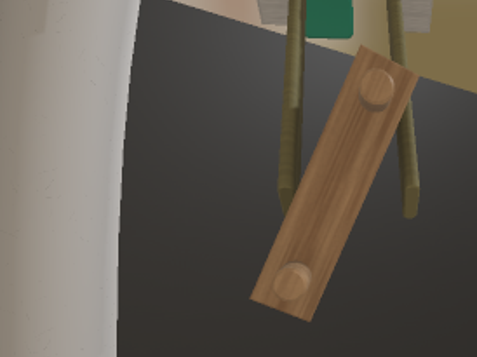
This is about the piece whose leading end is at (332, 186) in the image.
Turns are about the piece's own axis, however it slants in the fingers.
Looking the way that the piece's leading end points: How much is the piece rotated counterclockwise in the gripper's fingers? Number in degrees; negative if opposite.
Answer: 25

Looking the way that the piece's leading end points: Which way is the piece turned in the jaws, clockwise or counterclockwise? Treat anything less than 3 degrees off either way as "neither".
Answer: counterclockwise

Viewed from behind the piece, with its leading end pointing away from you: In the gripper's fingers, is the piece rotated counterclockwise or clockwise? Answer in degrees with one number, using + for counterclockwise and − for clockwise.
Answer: 25
